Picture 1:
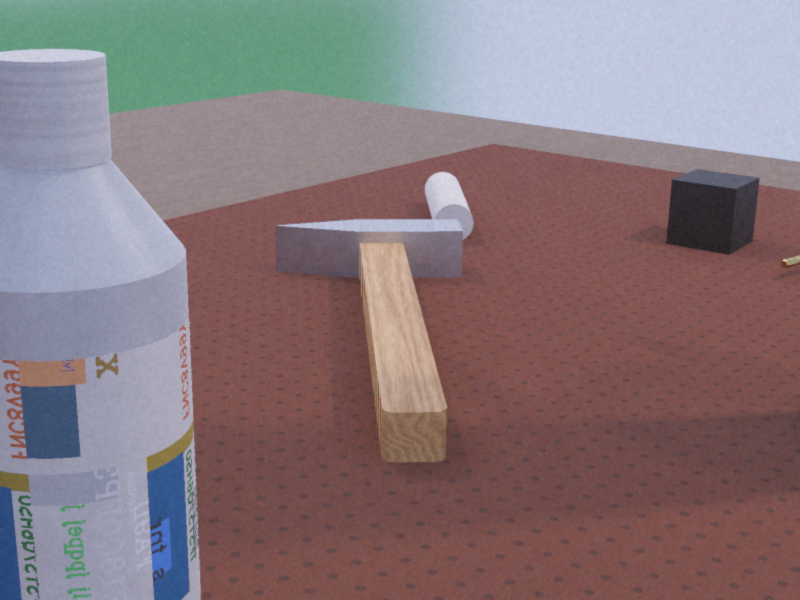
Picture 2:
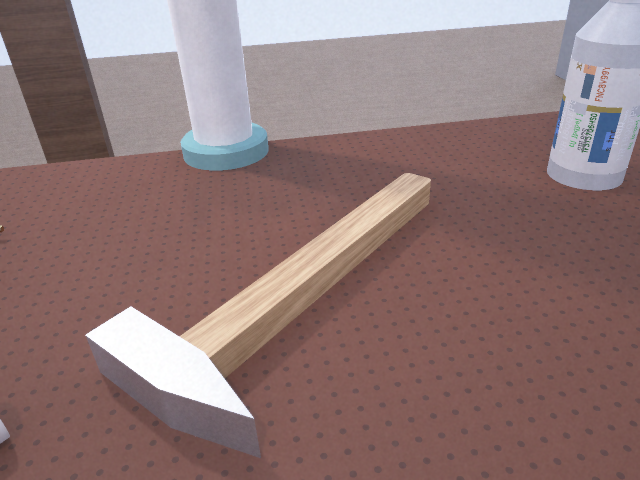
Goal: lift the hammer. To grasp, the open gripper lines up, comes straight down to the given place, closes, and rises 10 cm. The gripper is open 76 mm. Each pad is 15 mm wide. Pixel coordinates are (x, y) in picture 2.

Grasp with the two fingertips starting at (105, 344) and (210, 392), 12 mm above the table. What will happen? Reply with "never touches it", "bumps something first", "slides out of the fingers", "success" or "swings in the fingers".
bumps something first
